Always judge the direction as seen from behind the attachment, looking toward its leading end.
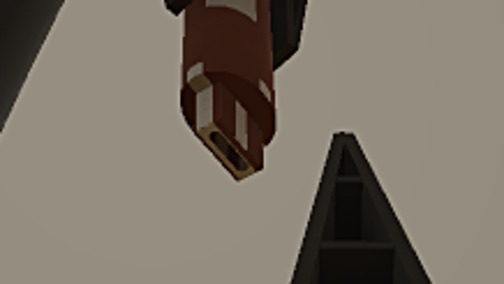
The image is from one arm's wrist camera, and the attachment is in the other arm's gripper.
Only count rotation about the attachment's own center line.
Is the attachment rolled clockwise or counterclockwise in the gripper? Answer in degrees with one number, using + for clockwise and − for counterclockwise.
-13.5
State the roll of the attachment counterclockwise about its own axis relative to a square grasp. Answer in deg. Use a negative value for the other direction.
+13.5
